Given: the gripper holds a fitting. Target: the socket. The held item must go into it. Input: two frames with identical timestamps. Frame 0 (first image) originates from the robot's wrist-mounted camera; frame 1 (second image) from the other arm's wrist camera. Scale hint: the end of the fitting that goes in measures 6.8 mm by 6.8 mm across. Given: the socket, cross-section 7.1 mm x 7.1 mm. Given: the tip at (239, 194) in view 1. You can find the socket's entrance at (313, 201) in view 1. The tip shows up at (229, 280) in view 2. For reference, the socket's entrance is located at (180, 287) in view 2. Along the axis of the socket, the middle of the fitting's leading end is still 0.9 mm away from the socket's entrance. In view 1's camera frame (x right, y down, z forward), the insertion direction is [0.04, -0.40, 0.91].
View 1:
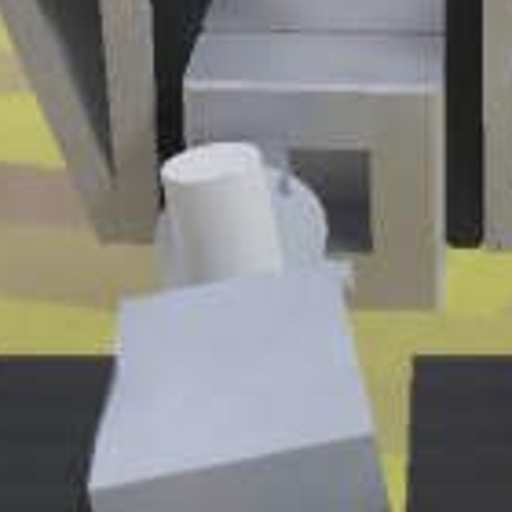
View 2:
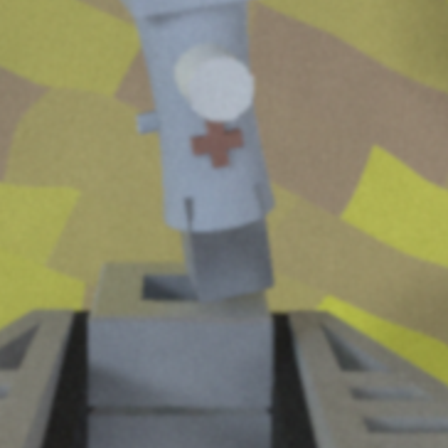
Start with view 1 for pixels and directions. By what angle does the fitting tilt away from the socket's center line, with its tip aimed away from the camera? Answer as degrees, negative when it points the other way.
8.0
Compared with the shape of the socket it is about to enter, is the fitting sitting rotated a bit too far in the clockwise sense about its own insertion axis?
No
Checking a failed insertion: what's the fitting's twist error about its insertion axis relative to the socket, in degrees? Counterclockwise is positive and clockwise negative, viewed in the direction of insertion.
9.5°
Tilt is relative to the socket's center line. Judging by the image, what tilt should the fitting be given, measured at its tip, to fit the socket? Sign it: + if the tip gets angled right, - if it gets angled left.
6.8°
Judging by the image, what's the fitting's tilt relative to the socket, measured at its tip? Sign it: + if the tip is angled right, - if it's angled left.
-6.8°
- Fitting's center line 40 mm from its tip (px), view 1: (255, 499)
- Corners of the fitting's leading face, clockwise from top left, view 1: (172, 154), (283, 132), (304, 235), (195, 256)
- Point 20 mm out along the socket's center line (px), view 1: (275, 367)
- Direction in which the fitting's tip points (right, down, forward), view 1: [-0.11, -0.31, 0.95]
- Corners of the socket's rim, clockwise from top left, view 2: (143, 274), (218, 275), (221, 301), (140, 300)
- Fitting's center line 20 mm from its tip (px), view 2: (199, 68)
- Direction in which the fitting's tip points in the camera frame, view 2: [0.14, 0.96, 0.23]
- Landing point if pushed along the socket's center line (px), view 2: (229, 290)
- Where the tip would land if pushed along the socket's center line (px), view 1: (241, 188)
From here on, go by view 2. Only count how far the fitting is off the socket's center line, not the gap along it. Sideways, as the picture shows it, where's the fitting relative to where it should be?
Too far right
